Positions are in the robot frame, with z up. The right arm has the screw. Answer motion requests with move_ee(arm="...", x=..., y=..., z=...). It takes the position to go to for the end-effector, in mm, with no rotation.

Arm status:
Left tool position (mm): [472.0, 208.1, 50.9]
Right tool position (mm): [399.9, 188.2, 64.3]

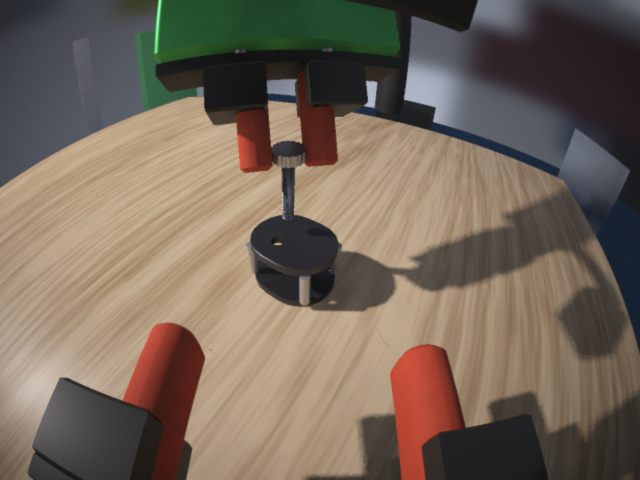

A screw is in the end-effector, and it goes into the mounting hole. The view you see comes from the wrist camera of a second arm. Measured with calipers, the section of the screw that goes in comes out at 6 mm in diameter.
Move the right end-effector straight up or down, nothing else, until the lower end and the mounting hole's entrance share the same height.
move_ee(arm="right", x=399.9, y=188.2, z=55.2)

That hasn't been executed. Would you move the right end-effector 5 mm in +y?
move_ee(arm="right", x=399.9, y=193.2, z=64.3)
